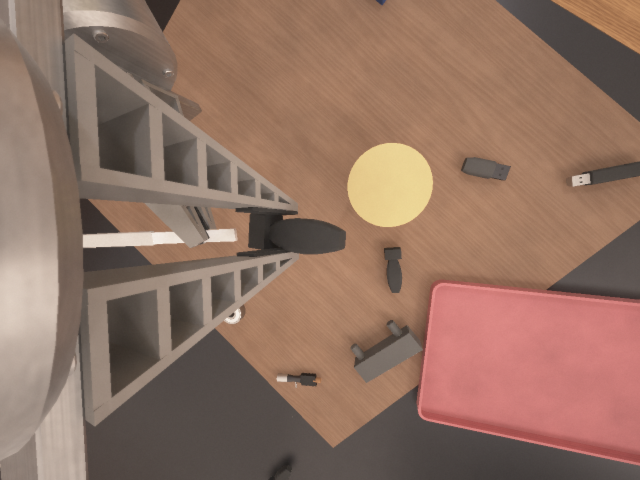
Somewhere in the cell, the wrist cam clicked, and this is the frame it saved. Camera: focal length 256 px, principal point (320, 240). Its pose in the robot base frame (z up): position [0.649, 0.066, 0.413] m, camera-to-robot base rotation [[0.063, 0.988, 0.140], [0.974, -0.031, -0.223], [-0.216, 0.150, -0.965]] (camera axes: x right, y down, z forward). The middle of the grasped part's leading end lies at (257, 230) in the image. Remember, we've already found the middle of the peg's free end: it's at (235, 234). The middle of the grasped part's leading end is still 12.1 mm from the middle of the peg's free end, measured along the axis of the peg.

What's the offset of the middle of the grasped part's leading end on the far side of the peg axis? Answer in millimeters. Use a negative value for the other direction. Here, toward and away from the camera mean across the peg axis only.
-1
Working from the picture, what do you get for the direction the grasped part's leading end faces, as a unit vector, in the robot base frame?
[-0.08, -0.94, -0.33]
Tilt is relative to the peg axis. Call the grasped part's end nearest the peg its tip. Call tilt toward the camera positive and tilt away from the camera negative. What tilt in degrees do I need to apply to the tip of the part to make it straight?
+20°
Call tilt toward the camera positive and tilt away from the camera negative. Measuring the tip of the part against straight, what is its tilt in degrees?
-20°
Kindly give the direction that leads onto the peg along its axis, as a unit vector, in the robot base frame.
[0.00, -1.00, 0.01]
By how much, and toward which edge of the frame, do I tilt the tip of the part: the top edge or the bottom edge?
7° toward the bottom edge
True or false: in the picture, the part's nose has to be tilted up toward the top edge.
False
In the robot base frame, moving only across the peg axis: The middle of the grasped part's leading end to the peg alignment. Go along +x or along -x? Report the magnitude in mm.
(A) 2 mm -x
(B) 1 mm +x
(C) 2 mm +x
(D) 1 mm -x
C
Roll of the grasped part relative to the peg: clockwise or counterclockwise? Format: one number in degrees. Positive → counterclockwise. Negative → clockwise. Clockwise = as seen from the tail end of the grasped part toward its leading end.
-9
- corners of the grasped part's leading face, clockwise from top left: (249, 213), (267, 214), (265, 246), (247, 247)
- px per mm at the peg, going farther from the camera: 1.1
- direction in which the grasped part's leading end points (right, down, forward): [-0.85, -0.10, 0.52]
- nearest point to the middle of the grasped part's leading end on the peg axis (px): (259, 233)
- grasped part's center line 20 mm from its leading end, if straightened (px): (298, 228)
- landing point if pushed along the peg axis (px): (234, 231)
